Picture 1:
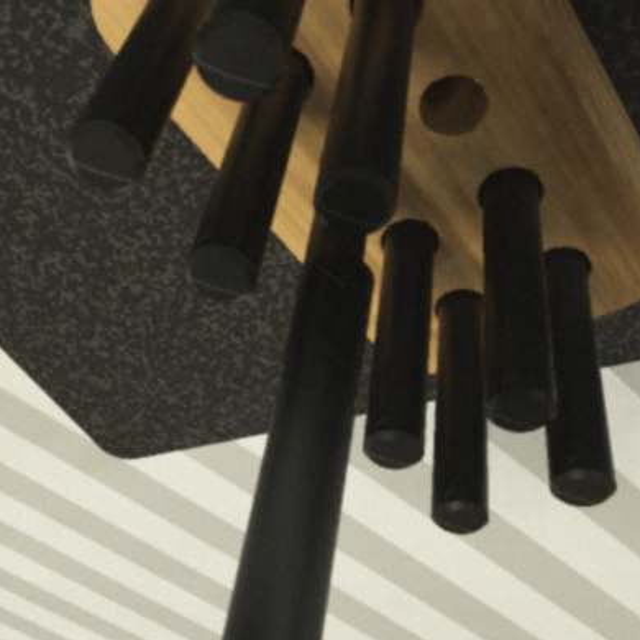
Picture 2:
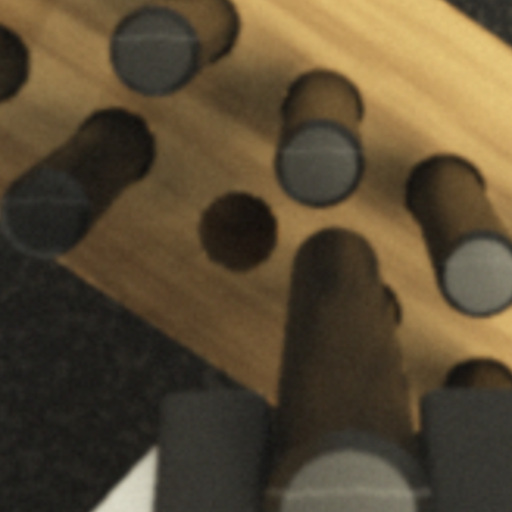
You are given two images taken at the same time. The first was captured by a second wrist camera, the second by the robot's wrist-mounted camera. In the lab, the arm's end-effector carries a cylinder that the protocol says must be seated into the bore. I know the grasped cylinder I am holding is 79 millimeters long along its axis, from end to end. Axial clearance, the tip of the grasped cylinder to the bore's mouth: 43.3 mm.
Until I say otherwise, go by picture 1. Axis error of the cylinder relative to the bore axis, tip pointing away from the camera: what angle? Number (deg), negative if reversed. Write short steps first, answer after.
If it were straight, the cylinder would be seen about 41° from end-on
It's seen about 43° from end-on
Its rear end leans 43 - 41 = 2° away from the camera, so its tip points toward the camera
So: -2
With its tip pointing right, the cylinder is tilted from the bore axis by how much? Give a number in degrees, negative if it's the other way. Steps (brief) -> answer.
Tip at (339, 274)
30 mm back along its center line: (304, 462)
If it were straight, that would be at (310, 457)
The difference has a component of 5.8 px left
At about 9.27 px/mm, that's 5.8 / 9.27 = 0.6 mm
Its rear end leans asin(0.6 / 30) = 1° that way, so its tip points right
So: 1
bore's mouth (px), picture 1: (452, 107)
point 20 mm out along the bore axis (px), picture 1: (450, 178)
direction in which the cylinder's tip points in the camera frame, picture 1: [0.21, -0.77, 0.60]
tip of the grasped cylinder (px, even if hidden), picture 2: (335, 268)
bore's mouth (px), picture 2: (238, 231)
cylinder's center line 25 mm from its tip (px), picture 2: (337, 316)
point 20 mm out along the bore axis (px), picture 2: (228, 262)
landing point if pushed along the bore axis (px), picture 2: (335, 200)
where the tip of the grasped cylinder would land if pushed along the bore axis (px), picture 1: (367, 103)
